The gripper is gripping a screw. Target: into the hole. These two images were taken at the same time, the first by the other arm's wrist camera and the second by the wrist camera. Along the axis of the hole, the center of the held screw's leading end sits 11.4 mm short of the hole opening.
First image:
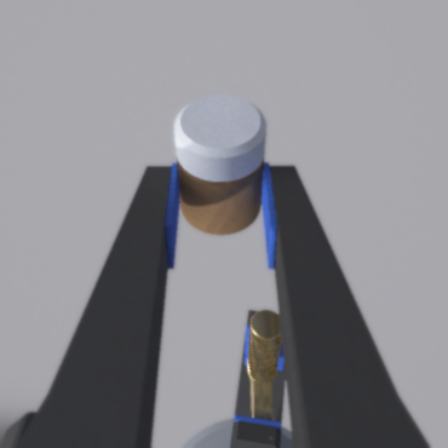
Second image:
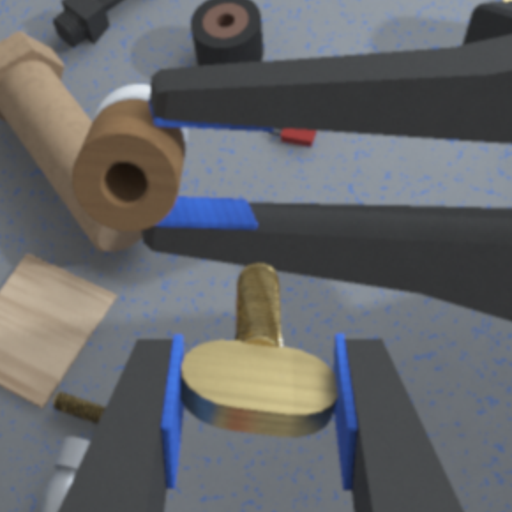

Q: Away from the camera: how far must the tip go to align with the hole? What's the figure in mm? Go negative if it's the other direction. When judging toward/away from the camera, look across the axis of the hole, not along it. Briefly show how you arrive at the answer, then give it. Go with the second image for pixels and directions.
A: The second image: tip at (258, 281), hole at (125, 184)
The first image: tip at (266, 323), hole at (220, 203)
Let g be the gap along the axis, d the offset away from the second image's camera, and s the offset to the right in the second image
s ≈ 27.2 mm
In the second image it looks 9.3 mm out along the axis: 0.43 g + 0.89 d - 0.17 s = 9.3
In the first image it looks 28.1 mm out along the axis: 0.64 g - 0.01 d + 0.77 s = 28.1
Solving: g = 11.3 mm, d = 10.2 mm
Answer: -10.2
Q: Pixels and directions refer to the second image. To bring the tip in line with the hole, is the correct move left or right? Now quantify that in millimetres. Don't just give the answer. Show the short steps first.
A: Tip at (258, 281), hole at (125, 184)
Gap along the axis ≈ 11.4 mm
Pushed straight in, it lands at (258, 251)
Its miss has a component of 140.8 px right
Scale that way ≈ 5.17 px/mm
Offset = 140.8 / 5.17 = 27.2 mm
Answer: left, 27.2 mm
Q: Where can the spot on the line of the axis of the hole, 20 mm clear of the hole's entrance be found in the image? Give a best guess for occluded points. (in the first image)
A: (221, 250)
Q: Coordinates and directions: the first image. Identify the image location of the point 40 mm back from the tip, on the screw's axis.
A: (259, 394)
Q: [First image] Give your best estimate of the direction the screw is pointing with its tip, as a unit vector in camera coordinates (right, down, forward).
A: [-0.02, -0.70, -0.71]
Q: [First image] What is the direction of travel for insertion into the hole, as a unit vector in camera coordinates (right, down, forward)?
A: [-0.02, -0.70, -0.71]
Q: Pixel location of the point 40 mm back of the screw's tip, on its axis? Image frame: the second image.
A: (258, 417)
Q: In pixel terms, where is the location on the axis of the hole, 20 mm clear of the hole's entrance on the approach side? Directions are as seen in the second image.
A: (110, 232)
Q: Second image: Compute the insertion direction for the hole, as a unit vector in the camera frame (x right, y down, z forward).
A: [0.06, -0.58, 0.82]
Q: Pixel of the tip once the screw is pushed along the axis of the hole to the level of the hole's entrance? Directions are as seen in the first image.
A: (269, 297)
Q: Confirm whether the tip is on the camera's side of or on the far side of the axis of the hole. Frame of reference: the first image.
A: camera's side
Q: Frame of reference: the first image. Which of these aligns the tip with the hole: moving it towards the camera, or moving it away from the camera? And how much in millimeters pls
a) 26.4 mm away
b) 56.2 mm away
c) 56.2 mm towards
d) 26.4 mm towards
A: a
